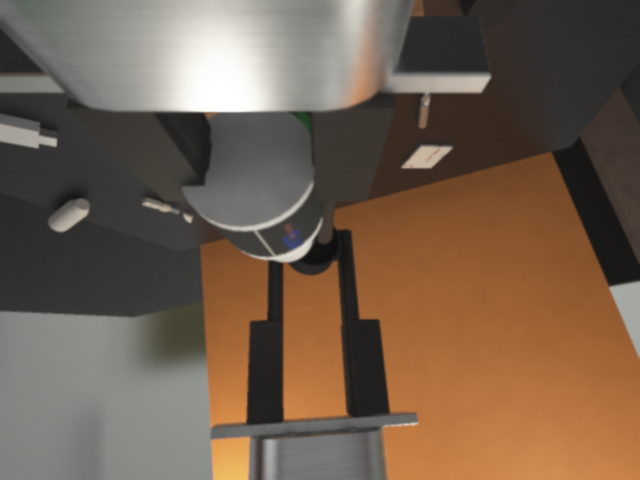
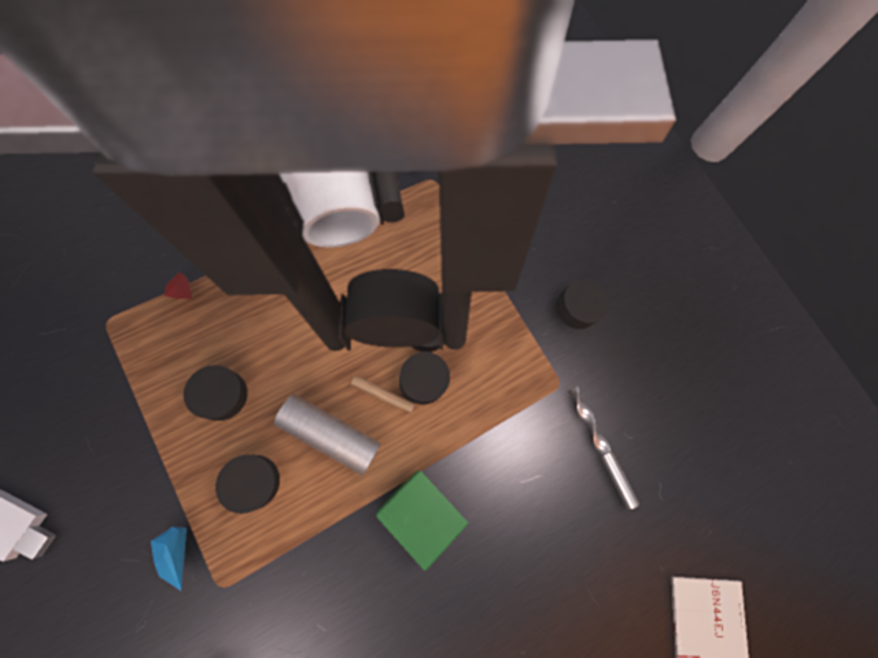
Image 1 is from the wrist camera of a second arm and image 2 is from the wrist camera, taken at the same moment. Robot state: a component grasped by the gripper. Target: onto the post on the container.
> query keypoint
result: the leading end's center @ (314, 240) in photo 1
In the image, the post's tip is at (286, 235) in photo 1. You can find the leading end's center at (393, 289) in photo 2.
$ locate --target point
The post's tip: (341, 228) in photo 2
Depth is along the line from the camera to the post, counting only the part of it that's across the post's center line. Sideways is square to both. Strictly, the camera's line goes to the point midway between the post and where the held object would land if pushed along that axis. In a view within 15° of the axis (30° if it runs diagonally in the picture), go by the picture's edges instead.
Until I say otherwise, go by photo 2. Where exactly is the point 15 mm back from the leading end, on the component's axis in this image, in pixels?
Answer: (392, 323)
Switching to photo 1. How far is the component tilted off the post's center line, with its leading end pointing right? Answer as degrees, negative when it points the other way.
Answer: 16
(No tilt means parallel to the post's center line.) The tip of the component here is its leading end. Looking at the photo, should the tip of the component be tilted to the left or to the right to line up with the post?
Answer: To the left.
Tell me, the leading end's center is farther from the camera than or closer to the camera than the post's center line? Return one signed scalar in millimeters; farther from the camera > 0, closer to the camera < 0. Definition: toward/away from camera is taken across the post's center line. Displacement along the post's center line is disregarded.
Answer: 0.5
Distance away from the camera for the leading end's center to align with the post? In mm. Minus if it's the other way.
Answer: -0.5
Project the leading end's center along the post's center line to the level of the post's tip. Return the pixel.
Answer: (309, 225)
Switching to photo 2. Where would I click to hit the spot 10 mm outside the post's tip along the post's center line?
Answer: (346, 250)
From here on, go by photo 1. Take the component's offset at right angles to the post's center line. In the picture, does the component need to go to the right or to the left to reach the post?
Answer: It needs to go to the left.
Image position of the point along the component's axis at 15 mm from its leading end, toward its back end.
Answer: (310, 248)
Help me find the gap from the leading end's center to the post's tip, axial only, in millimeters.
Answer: 29.6 mm
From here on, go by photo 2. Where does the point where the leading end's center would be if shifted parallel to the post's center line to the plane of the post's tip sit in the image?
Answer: (376, 226)
